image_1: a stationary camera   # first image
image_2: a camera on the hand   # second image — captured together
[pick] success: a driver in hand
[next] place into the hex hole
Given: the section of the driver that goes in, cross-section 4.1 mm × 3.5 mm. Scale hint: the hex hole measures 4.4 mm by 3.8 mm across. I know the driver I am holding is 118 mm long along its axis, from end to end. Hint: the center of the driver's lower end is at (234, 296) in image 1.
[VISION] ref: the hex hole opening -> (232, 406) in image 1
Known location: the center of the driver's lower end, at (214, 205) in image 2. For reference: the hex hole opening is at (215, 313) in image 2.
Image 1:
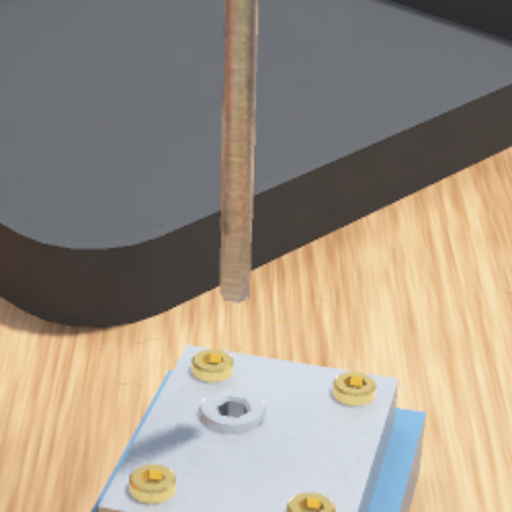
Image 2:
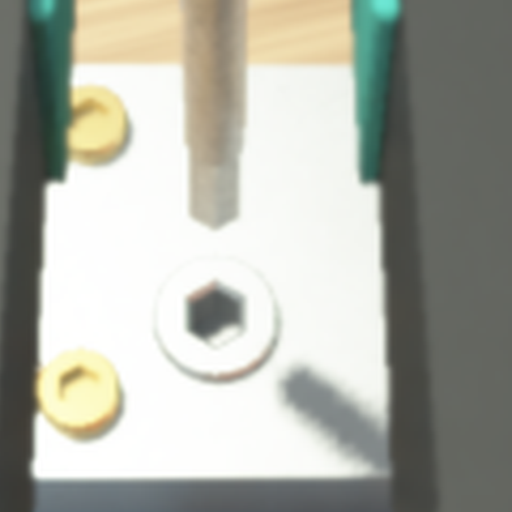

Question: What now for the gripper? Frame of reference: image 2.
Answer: It's lined up and straight, so guide it straight in.
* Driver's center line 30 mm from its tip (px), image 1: (239, 84)
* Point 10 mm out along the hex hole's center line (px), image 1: (234, 346)
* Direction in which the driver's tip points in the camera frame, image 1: [-0.02, 0.85, 0.53]
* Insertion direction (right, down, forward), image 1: [-0.02, 0.85, 0.53]
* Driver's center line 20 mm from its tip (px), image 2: (214, 60)
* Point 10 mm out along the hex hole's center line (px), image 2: (215, 254)
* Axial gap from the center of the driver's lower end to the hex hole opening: 17.7 mm
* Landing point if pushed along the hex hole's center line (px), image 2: (214, 315)
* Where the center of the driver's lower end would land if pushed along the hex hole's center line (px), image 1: (232, 406)
